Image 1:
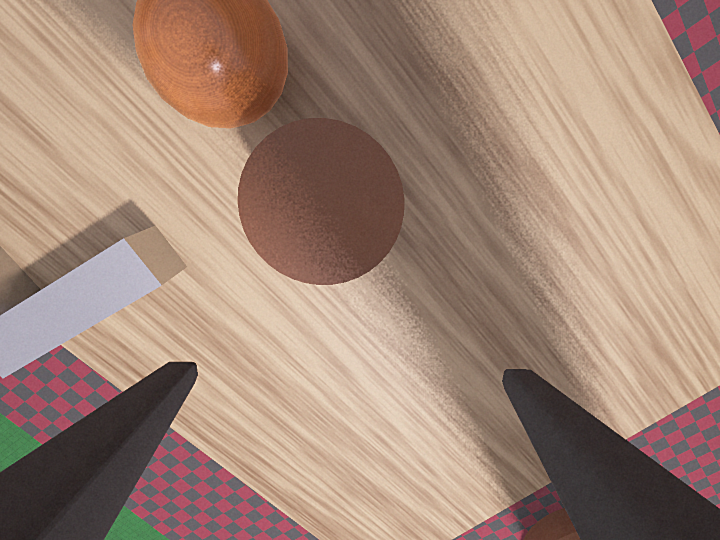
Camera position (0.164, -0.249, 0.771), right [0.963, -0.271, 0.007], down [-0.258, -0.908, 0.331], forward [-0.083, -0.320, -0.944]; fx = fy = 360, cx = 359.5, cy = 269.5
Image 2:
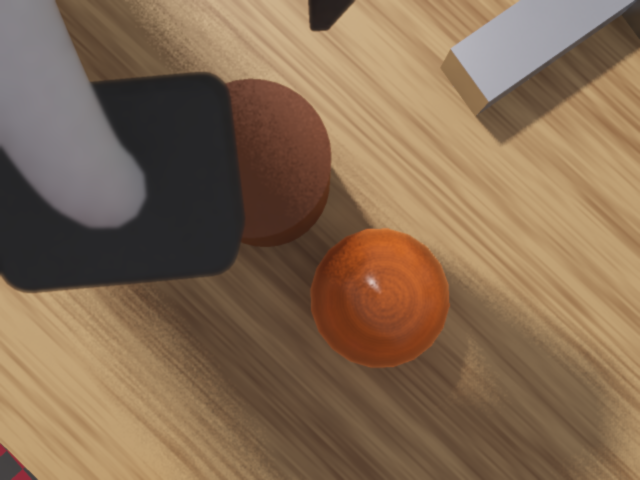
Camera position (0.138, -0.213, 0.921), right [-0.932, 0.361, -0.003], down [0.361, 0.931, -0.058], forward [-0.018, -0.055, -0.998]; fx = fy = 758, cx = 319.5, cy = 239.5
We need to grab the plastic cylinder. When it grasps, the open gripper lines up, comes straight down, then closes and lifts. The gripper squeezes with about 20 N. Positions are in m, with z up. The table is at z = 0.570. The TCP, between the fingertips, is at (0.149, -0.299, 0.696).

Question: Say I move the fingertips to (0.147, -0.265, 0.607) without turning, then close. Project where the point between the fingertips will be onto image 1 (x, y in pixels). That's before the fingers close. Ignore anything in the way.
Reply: (329, 191)

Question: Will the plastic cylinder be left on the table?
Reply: No.
